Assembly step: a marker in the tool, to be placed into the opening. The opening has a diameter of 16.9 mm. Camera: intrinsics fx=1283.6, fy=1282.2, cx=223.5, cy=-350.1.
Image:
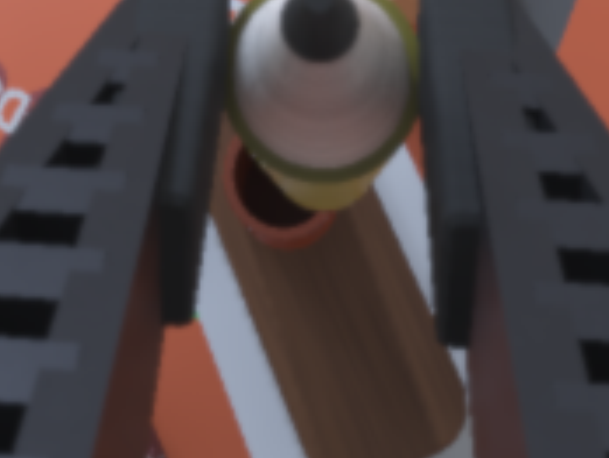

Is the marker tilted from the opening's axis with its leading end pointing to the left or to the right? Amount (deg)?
0°

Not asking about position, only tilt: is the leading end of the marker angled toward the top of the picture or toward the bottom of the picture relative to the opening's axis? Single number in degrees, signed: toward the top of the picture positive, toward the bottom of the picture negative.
+2

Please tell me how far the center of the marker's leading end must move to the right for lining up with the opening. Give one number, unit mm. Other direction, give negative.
-7

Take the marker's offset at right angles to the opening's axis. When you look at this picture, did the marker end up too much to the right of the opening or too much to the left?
right

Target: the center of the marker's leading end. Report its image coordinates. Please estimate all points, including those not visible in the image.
(323, 157)

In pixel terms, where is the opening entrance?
(282, 174)

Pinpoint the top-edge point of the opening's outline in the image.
(281, 122)

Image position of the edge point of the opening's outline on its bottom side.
(283, 228)

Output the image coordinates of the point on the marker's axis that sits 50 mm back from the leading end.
(323, 133)

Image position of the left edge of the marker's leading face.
(279, 157)

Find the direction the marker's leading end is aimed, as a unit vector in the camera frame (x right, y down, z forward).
[0.07, 0.42, 0.91]

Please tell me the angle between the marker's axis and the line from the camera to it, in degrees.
3°

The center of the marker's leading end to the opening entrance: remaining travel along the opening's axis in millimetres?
Hard to tell from nearly end-on: roughly 12 to 37 mm. A look from the side would help.

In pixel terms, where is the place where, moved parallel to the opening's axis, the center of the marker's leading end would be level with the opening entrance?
(323, 166)

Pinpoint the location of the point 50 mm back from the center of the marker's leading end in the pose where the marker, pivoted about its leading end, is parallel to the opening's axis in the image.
(325, 116)

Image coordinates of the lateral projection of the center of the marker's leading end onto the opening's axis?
(280, 165)
